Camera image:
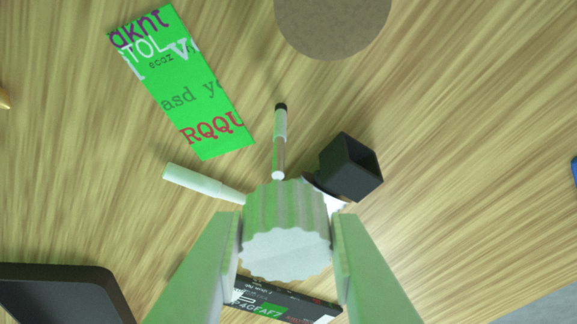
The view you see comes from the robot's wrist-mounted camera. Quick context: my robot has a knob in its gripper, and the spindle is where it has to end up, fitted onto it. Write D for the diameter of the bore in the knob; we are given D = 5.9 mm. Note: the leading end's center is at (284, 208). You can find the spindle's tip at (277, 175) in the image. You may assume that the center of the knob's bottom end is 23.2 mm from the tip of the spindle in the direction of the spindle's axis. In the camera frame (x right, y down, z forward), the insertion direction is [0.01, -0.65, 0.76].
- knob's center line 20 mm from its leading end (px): (286, 253)
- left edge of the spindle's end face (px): (271, 175)
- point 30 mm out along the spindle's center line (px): (275, 229)
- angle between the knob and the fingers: 11°
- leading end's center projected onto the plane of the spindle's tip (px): (285, 168)
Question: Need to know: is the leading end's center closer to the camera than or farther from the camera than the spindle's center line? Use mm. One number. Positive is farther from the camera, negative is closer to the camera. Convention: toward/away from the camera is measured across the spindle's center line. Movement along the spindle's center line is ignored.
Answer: -4.2
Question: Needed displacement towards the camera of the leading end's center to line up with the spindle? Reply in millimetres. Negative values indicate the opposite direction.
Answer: -4.2
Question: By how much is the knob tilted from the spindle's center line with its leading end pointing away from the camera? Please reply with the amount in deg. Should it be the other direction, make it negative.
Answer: 0
